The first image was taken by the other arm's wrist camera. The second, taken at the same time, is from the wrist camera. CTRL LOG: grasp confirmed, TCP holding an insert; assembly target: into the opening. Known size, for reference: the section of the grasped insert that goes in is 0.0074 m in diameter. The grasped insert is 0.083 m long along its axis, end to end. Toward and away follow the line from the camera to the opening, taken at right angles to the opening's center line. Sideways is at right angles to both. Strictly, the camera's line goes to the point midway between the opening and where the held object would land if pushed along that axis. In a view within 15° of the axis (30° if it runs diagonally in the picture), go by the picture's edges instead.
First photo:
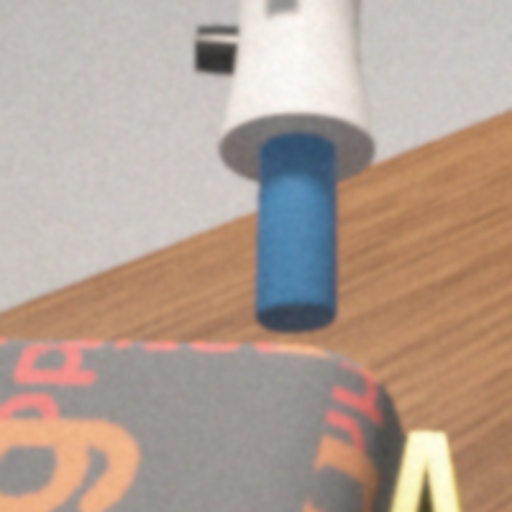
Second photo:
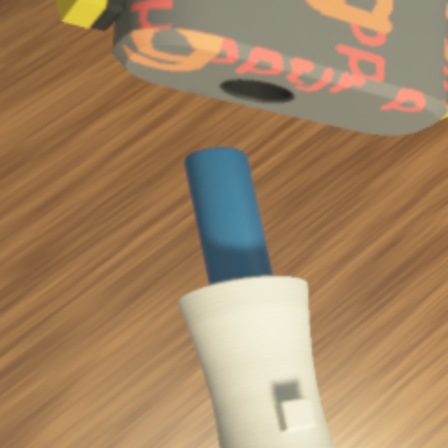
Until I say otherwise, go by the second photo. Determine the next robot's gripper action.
Swing the insert's rear end 13 degrees to the left and 7 degrees further from the camera, pivoting on its tip. Shift the insert 4.4 mm to the right and 0.8 mm further from the camera. Then guide it straight in.
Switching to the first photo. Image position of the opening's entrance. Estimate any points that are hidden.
(217, 407)
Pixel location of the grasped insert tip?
(296, 318)
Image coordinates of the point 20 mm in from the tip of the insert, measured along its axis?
(298, 135)
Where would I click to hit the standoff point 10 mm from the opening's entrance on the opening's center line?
(247, 311)
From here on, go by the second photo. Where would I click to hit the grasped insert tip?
(215, 157)
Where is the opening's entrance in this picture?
(257, 91)
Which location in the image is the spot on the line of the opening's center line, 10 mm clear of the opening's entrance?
(254, 166)
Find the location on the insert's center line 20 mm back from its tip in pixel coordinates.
(247, 308)
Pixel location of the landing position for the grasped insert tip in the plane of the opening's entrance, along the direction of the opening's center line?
(219, 83)
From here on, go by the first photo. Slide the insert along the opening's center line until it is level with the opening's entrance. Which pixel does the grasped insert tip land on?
(270, 411)
